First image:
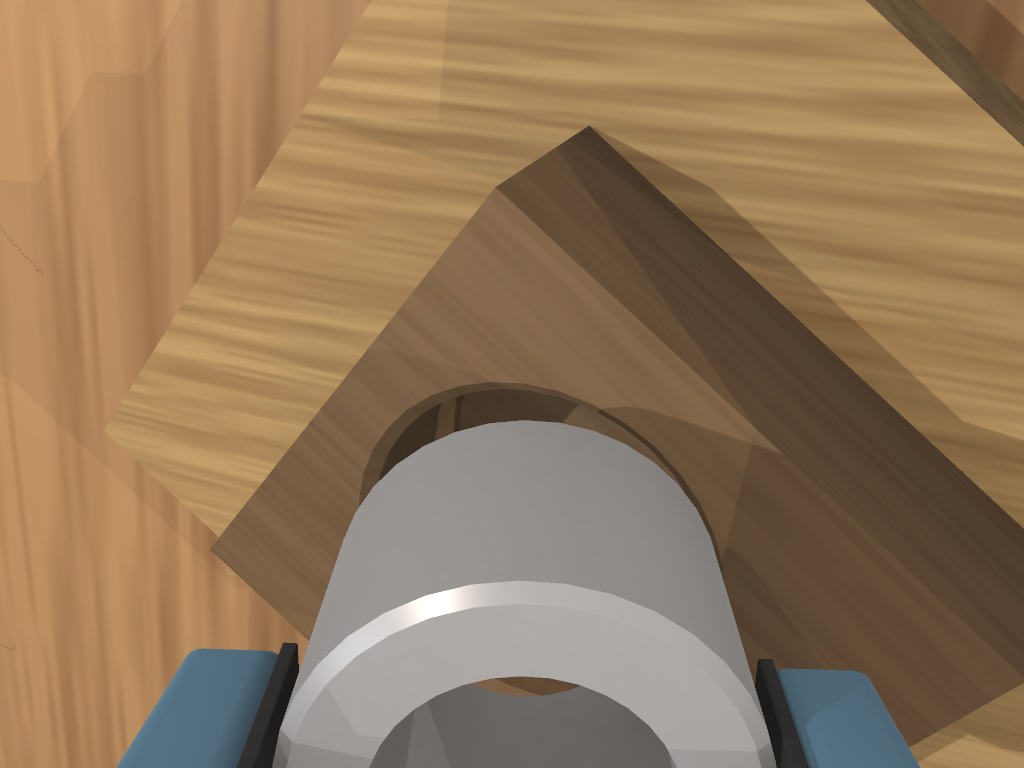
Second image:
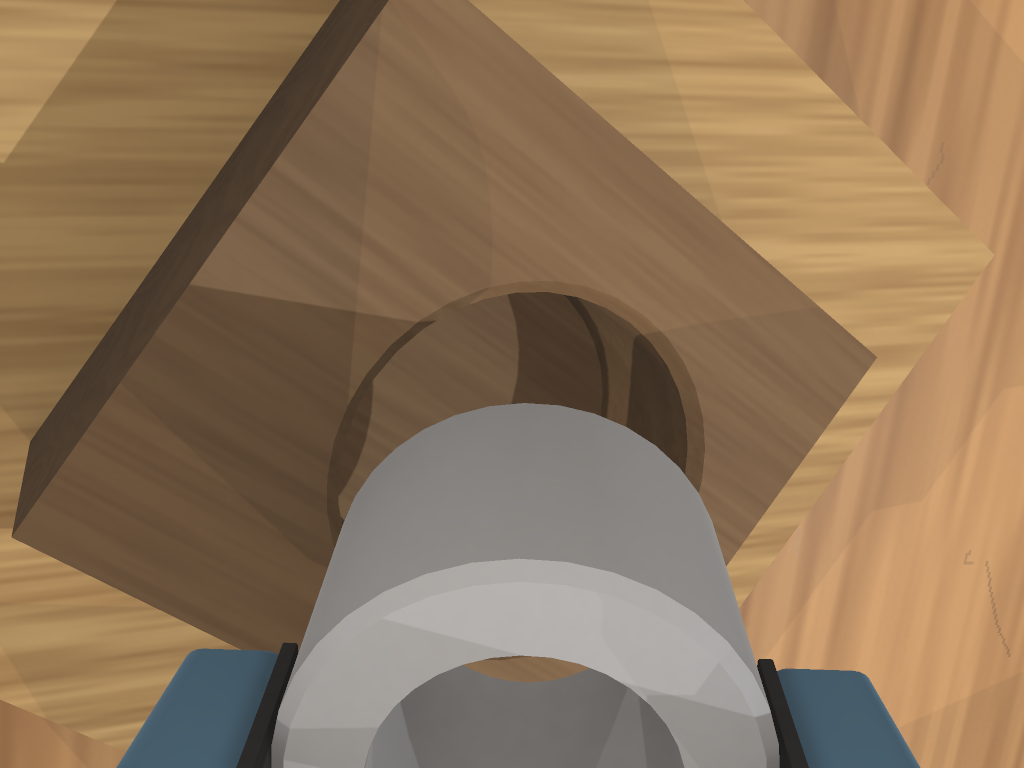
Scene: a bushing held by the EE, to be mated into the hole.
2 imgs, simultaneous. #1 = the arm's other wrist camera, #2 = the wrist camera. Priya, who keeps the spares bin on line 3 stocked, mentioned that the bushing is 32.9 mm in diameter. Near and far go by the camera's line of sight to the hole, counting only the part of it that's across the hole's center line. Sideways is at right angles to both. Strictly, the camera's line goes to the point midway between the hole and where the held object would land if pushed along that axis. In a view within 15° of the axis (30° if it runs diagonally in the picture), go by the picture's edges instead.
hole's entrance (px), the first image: (530, 560)
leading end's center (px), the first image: (527, 596)
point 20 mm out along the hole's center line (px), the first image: (443, 690)
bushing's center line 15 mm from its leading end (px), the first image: (525, 706)
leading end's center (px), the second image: (527, 581)
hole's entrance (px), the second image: (526, 478)
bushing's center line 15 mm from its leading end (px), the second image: (525, 689)
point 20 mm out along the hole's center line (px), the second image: (614, 566)
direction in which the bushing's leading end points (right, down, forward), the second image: [0.02, -0.36, 0.93]
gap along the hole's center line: 11 mm
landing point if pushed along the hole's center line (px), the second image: (486, 529)
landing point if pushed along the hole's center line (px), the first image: (570, 528)
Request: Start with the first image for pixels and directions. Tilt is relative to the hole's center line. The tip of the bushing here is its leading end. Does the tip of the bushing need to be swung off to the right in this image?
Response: Yes.
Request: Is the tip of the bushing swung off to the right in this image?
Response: No.
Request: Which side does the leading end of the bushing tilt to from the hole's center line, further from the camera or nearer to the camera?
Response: further
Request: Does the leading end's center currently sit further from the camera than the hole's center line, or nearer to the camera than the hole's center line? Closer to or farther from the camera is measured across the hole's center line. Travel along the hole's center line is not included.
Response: nearer
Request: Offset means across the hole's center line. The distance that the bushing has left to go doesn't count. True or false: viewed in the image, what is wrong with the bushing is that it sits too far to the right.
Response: True
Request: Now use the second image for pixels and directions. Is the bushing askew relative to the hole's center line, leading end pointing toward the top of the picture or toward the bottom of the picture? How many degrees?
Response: 4.6 deg up
